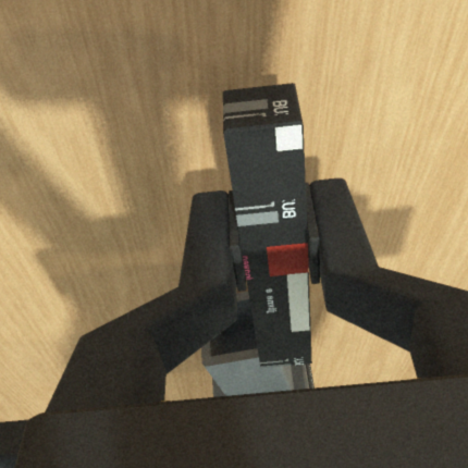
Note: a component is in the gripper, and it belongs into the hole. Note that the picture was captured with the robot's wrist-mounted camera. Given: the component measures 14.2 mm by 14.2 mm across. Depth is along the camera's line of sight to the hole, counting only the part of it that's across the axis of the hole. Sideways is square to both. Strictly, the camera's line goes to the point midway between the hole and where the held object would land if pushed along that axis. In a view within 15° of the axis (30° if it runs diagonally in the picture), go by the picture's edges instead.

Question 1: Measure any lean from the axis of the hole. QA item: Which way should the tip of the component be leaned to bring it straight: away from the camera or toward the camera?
The tip should be leaned 8.1° away from the camera.
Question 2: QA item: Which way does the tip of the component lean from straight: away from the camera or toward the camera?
The tip leans 8.1° toward the camera.
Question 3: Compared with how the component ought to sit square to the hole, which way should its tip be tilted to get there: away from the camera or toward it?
Away from the camera
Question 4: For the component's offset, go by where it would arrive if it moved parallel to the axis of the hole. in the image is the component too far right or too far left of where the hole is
too far right
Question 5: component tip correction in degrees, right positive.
9.2
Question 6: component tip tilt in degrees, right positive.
-9.2
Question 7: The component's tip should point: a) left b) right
b
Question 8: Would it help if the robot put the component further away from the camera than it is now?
Yes
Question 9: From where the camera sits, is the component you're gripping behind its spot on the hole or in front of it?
In front
